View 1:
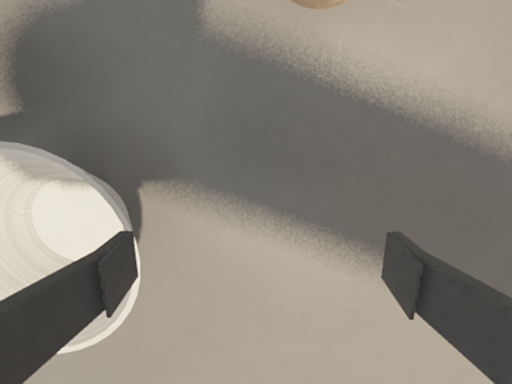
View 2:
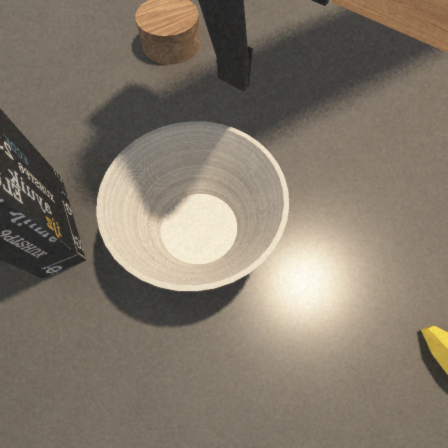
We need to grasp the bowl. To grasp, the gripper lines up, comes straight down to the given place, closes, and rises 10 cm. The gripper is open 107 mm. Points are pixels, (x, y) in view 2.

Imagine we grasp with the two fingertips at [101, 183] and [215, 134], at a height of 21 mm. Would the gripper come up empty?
Yes.
